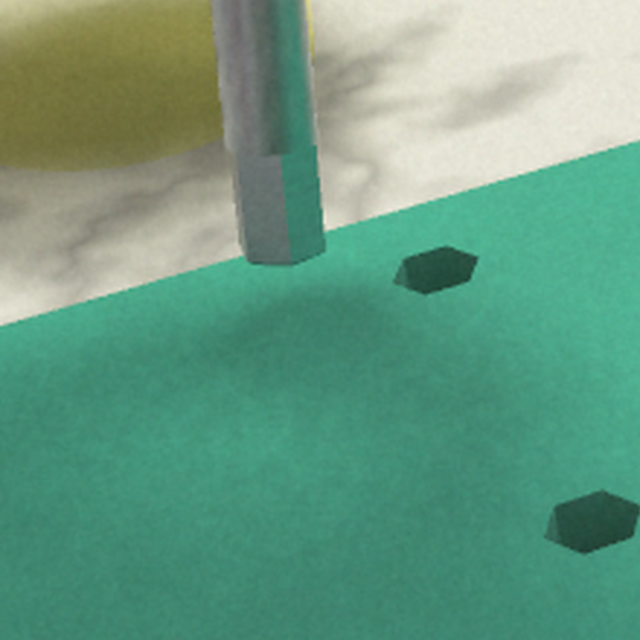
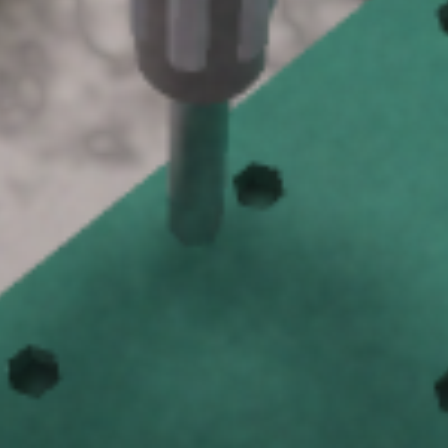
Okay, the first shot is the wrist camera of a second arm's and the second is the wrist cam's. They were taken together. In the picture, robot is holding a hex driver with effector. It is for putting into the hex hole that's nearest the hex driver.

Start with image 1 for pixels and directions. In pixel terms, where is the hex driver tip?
(283, 253)
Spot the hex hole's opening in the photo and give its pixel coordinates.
(436, 270)
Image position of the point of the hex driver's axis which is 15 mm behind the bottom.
(266, 83)
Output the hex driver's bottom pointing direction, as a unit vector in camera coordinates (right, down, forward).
[0.00, 0.92, 0.40]
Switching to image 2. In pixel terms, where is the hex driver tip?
(195, 227)
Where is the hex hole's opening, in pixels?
(258, 186)
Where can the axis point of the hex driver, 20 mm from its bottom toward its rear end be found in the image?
(197, 143)
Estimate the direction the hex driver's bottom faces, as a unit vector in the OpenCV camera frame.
[-0.07, 0.64, 0.76]
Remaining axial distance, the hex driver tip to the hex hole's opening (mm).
6.1 mm
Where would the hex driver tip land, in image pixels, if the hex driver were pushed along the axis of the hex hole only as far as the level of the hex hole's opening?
(195, 242)
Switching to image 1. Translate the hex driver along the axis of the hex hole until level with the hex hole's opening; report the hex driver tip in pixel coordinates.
(297, 313)
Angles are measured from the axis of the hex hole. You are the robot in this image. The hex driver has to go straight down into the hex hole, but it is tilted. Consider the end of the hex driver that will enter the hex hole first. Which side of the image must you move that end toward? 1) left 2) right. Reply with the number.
2
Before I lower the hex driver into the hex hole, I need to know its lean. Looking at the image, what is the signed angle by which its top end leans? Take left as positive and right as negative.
-7°
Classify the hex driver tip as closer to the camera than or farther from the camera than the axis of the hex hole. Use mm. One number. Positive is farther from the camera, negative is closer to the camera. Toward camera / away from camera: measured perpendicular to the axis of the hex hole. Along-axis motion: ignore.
-2.4
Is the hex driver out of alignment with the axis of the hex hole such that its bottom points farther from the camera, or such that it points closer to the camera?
closer
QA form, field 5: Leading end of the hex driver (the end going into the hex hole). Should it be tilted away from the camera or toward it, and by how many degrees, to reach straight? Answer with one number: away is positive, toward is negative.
9°
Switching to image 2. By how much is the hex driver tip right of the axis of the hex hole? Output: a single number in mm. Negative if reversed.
-8.5
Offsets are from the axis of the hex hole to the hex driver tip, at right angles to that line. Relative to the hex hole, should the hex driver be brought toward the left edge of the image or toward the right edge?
It should be brought toward the right edge.
